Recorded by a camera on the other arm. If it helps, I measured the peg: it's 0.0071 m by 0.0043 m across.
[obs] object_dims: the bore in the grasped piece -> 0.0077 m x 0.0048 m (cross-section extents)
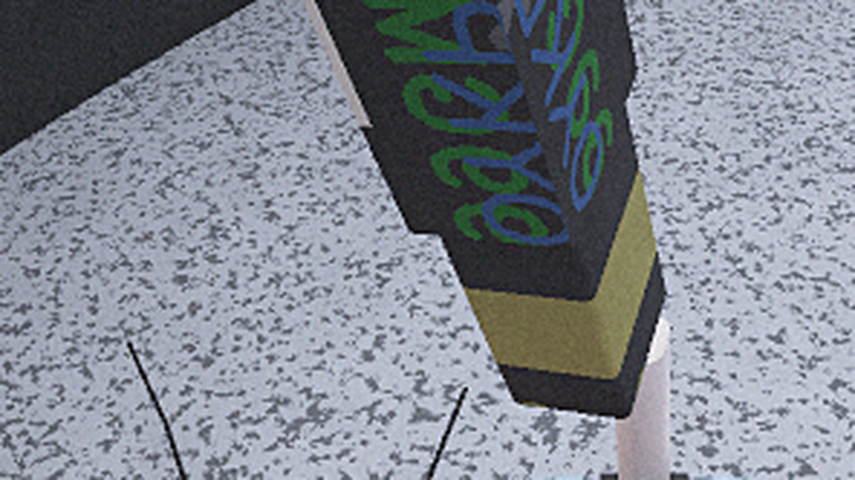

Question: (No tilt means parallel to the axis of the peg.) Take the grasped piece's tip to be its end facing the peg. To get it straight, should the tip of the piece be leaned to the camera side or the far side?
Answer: Lean it 20° to the camera side.
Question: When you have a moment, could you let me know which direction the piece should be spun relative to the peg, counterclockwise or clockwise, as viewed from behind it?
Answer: Counterclockwise
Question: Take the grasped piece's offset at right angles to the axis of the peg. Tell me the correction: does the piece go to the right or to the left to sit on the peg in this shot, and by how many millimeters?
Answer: To the right, 4.0 millimeters
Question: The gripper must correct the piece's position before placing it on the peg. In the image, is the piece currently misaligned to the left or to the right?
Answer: To the left
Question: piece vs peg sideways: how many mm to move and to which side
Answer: 4.0 mm, right
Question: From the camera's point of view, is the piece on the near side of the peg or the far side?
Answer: The near side.
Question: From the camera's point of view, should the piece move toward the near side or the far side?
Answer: Toward the far side.
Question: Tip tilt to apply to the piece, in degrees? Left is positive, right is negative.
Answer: +8°
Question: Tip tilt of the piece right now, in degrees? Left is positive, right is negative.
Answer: -8°
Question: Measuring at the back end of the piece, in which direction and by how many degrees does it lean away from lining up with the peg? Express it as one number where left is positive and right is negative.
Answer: +8°
